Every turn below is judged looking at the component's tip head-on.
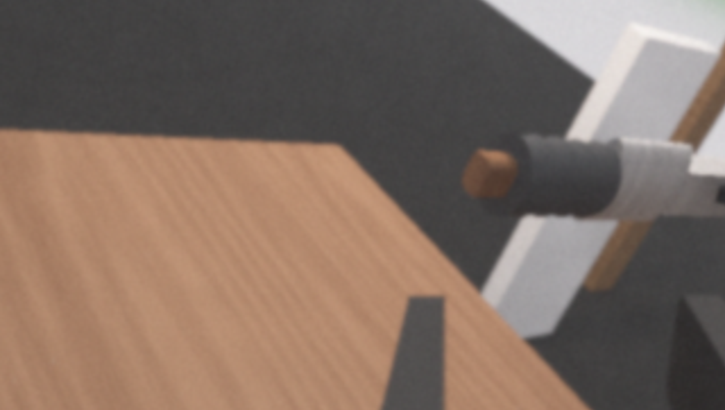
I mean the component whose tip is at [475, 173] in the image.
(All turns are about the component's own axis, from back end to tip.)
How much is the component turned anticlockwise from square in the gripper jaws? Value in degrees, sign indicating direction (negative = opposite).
-18
